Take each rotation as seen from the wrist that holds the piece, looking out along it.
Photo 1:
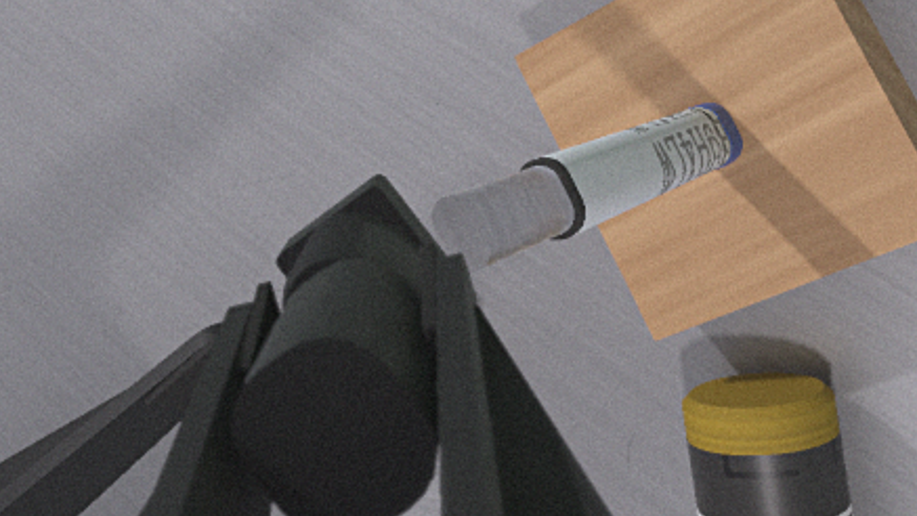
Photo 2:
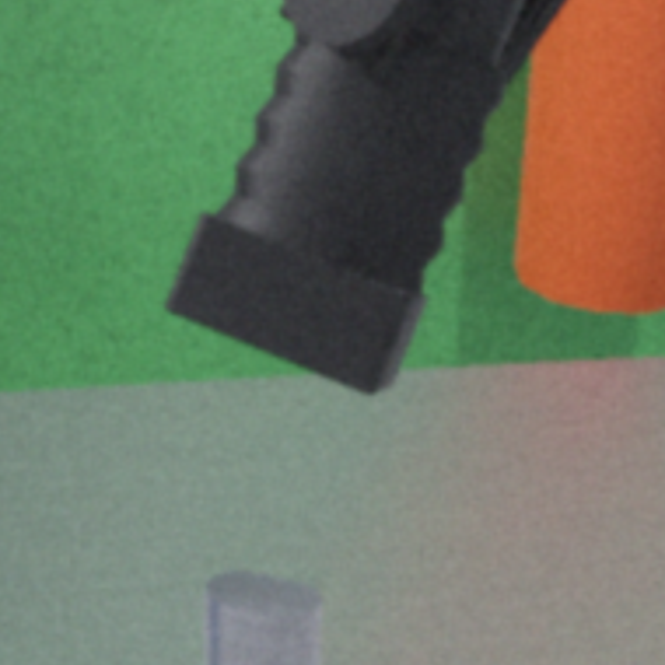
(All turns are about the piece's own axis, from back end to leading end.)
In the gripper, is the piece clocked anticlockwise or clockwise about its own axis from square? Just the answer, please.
Anticlockwise
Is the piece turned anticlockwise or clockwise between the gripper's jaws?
Anticlockwise
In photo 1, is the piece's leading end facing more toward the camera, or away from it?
Away
